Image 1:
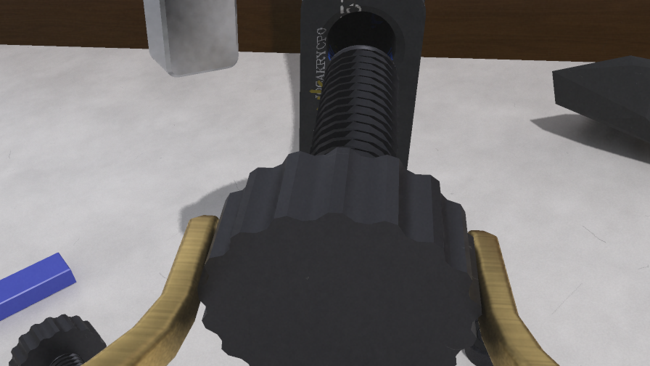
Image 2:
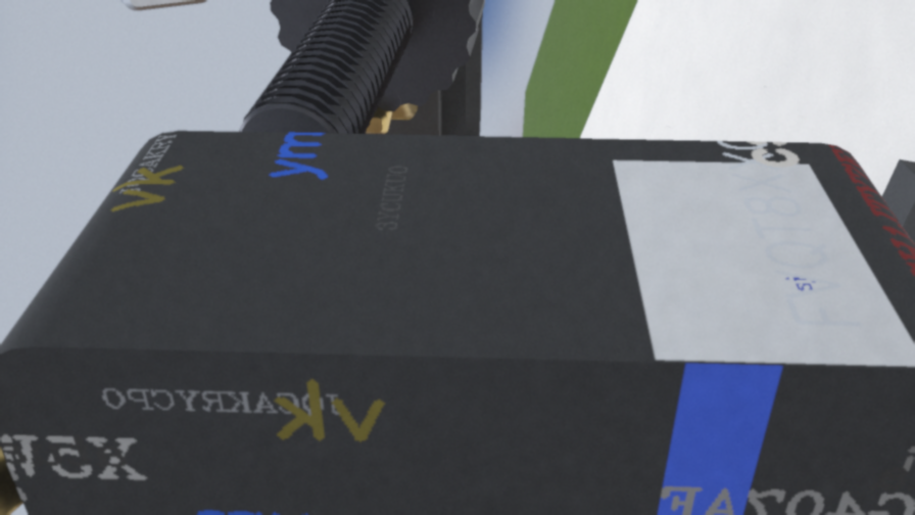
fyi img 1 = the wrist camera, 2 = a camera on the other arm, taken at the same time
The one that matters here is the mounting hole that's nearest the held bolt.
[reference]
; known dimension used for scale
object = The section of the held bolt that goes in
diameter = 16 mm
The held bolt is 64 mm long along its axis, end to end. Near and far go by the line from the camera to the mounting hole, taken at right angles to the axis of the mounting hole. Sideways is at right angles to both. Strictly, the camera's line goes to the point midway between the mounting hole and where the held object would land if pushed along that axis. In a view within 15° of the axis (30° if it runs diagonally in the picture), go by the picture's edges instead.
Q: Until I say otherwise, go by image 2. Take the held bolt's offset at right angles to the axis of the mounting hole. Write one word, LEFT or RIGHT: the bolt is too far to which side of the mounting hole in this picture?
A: LEFT
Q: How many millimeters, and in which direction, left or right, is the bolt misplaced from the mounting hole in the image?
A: 2.4 mm, left
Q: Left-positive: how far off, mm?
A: 2.4 mm
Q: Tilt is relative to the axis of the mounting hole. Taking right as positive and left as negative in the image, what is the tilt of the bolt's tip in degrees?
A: -5°
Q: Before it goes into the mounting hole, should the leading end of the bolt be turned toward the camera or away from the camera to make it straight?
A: toward
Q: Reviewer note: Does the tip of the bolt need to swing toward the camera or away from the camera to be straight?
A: The tip needs to swing 5° toward the camera.
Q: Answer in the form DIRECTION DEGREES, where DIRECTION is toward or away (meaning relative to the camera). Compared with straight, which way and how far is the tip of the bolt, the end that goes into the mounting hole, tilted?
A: away 5
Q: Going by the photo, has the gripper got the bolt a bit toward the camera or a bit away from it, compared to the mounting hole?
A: A bit away from the camera, 1.1 mm.
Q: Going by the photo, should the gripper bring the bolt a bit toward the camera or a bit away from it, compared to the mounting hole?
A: A bit toward the camera, 1.1 mm.
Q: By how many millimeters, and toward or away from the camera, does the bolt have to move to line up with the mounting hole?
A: 1.1 mm toward the camera.
